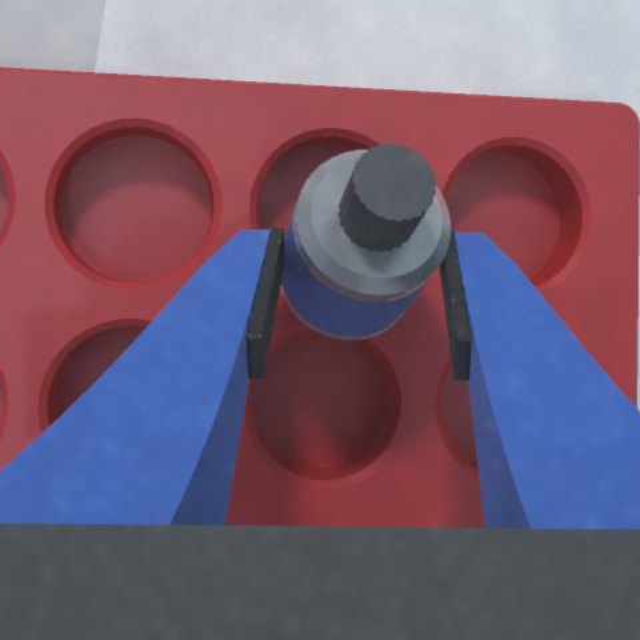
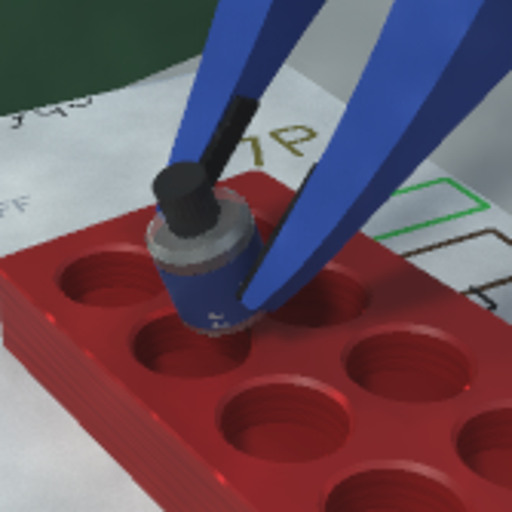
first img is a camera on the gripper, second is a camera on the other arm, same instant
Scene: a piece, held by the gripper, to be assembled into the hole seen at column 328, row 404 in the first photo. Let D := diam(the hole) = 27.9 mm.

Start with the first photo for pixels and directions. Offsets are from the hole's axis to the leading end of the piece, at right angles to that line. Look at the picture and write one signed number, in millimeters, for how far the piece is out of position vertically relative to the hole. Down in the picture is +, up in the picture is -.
-23.2 mm

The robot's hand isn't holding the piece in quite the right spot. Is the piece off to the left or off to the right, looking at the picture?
It's off to the right.

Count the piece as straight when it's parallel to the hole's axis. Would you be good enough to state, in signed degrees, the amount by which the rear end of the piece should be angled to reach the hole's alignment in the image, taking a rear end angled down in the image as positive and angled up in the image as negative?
+20°

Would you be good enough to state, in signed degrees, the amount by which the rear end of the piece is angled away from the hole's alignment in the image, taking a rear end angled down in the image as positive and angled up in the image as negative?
-20°
